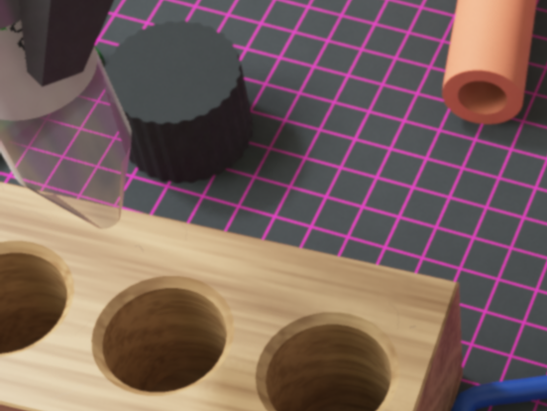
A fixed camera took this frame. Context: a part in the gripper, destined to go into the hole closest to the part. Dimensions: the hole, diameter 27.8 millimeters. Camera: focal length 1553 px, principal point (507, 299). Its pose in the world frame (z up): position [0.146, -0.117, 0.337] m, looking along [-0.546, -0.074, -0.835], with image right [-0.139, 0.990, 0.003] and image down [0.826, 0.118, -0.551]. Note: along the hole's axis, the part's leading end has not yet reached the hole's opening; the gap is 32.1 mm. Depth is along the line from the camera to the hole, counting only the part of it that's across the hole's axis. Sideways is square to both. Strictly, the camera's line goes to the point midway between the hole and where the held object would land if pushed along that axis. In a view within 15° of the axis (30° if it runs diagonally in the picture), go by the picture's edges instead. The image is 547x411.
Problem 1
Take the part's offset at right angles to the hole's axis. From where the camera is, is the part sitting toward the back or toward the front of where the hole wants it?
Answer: back
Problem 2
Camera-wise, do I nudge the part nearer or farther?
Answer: nearer
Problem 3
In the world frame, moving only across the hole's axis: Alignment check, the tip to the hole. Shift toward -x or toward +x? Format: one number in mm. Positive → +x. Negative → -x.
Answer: 7.6
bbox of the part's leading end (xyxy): [92, 206, 120, 229]
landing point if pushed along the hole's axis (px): (136, 302)
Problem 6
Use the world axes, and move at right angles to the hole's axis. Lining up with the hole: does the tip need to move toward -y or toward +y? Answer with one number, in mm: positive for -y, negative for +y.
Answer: -8.2
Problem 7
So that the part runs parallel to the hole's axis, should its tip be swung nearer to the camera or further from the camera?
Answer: further
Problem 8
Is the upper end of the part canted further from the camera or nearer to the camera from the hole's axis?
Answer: further
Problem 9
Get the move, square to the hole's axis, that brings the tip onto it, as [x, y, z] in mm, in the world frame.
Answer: [7.6, 8.2, 0.0]
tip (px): (106, 217)
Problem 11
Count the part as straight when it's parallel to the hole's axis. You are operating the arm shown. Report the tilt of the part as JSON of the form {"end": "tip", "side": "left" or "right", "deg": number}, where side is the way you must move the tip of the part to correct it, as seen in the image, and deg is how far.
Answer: {"end": "tip", "side": "left", "deg": 5}
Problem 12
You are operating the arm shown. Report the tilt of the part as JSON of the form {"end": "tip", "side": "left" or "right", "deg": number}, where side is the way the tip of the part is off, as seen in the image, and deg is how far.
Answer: {"end": "tip", "side": "right", "deg": 5}
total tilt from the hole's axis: 7 degrees
